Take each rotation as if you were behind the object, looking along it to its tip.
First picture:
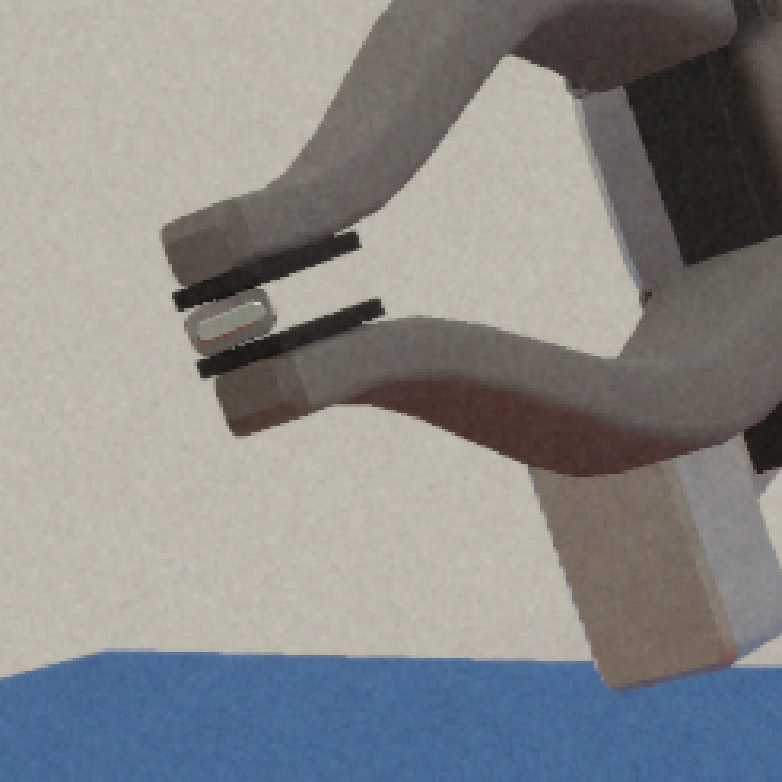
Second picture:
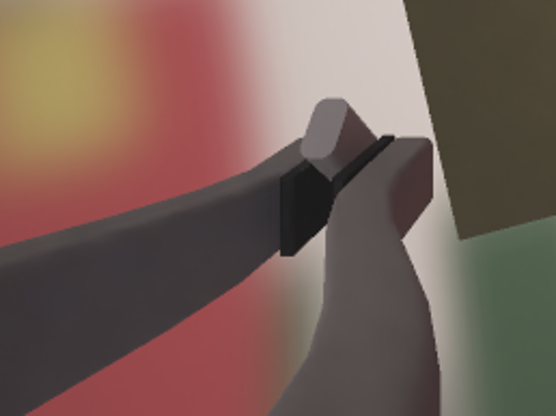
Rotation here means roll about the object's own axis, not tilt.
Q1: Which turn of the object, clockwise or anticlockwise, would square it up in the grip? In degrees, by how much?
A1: 2° anticlockwise

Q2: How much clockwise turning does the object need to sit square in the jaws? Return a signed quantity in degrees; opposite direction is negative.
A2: -2
